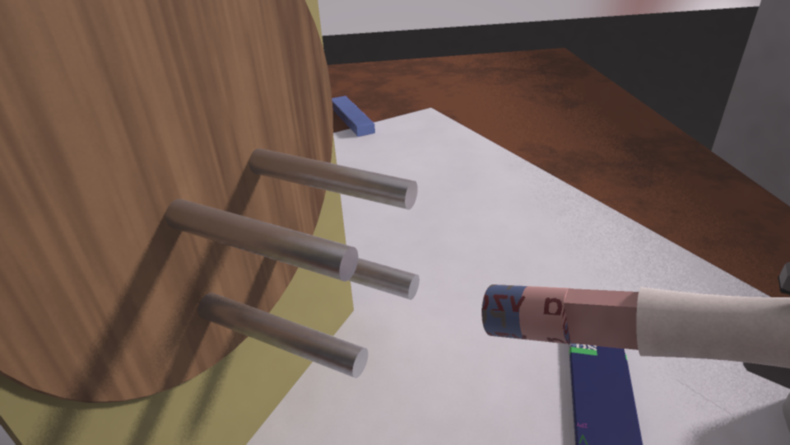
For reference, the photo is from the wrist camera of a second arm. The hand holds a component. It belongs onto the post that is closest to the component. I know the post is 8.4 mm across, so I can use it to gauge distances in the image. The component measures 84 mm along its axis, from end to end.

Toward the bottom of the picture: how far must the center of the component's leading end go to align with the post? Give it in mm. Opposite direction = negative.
0.0

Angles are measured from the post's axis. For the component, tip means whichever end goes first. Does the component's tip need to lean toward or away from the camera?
It needs to lean toward the camera.

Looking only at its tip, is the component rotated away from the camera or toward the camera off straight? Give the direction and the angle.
Away from the camera, 12°

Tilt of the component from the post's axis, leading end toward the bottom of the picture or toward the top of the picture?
Down

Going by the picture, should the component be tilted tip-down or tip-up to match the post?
tip-up

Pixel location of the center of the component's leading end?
(491, 309)

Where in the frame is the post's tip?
(414, 287)

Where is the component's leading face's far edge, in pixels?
(500, 311)

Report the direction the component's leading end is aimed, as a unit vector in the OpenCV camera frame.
[-0.85, 0.01, 0.53]

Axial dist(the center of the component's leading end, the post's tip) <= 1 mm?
No

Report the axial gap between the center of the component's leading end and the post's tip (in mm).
25.6

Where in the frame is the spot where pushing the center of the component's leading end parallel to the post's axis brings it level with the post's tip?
(414, 287)

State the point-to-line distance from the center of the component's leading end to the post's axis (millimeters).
0.1
